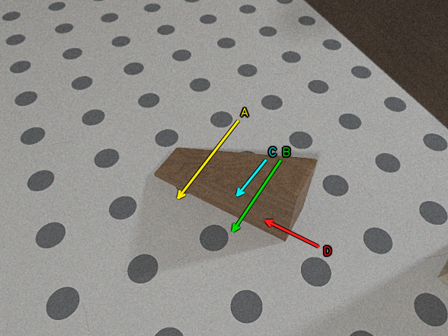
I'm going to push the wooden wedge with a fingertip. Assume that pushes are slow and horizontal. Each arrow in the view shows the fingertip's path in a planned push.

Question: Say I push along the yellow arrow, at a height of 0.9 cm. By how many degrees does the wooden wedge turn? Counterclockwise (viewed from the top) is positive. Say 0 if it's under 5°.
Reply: 42
